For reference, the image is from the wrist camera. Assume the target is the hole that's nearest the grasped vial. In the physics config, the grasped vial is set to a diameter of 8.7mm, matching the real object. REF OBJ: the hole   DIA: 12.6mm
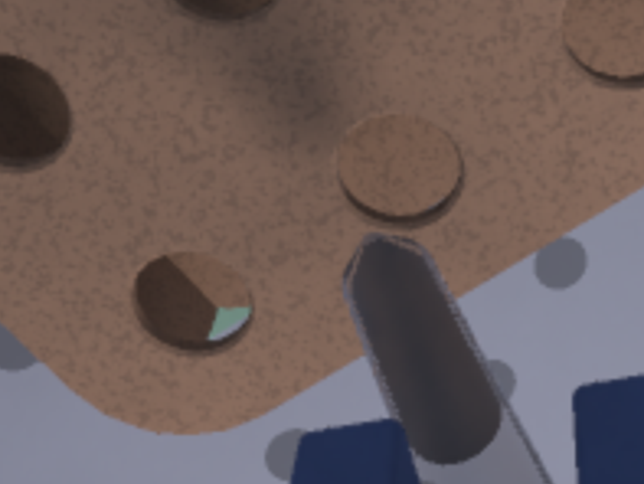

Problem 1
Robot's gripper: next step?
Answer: Tilt the grasped vial's tail end 16° to the left and 8° away from the viewer, pivoting on its leading end. Move the grasped vial 2.9 mm toward the viewer. Then guide it straight in.
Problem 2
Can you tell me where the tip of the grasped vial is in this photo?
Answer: (372, 241)
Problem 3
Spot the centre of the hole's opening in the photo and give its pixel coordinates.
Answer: (397, 172)
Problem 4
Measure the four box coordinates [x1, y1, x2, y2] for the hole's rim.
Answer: [335, 117, 459, 226]
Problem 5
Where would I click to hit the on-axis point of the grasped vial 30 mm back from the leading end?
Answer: (452, 418)
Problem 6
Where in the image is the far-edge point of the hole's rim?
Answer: (388, 225)
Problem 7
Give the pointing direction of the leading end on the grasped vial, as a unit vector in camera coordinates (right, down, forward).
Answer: [-0.30, -0.33, 0.90]
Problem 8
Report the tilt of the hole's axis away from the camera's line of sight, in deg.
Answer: 29°
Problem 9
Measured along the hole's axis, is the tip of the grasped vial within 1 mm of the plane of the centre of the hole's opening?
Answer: no
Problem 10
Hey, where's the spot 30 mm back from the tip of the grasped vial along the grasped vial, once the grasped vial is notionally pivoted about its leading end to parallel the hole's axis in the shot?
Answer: (332, 454)
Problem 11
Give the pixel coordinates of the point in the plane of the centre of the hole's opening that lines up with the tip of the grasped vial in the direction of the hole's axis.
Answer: (380, 194)
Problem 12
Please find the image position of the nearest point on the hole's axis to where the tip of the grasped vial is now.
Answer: (389, 218)
